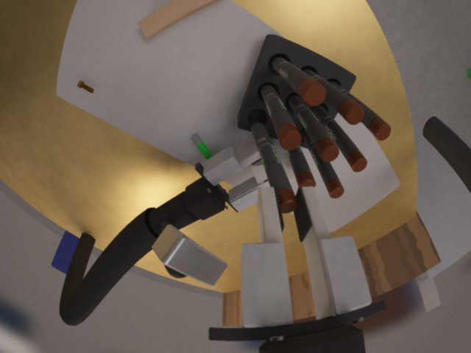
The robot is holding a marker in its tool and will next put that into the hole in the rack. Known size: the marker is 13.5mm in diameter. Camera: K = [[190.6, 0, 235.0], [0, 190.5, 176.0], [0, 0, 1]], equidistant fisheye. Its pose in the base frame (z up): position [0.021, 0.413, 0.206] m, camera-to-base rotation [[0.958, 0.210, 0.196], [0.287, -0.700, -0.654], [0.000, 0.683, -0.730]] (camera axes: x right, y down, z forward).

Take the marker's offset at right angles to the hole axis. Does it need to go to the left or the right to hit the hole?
right
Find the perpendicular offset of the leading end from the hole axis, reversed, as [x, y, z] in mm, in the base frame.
[3.4, 2.3, 0.0]
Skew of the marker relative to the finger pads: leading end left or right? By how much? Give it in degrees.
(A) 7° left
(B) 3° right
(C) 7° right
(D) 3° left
A
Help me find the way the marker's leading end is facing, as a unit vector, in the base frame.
[-0.12, -0.01, -0.99]
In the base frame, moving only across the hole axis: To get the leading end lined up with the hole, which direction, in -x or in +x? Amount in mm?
+x, 3.4 mm
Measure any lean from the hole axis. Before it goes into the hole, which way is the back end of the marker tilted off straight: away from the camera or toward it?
The back end is tilted 3° away from the camera.
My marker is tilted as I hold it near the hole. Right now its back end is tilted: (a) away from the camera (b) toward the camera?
a
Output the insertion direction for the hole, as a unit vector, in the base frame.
[0.00, 0.00, -1.00]
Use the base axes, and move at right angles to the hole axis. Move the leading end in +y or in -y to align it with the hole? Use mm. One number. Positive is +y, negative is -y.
2.3
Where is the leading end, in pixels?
(254, 120)
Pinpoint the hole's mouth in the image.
(257, 118)
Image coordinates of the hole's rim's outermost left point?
(248, 120)
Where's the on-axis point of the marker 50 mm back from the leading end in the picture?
(265, 147)
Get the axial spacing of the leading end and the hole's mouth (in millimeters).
1.9 mm
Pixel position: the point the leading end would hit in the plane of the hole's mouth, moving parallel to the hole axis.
(254, 119)
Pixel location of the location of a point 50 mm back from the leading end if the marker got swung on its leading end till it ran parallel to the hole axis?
(258, 146)
